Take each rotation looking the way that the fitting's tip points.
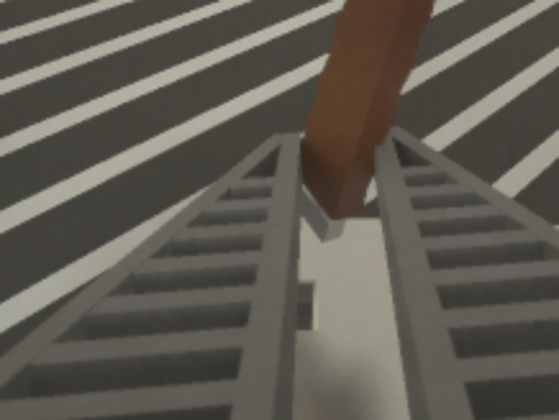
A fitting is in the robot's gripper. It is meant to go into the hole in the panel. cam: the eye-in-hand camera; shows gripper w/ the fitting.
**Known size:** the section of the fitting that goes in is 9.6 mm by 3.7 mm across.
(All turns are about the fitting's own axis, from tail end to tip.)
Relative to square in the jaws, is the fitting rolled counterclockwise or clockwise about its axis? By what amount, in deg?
31 degrees counterclockwise
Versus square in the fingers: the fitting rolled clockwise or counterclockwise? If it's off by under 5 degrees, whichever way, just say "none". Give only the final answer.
Counterclockwise
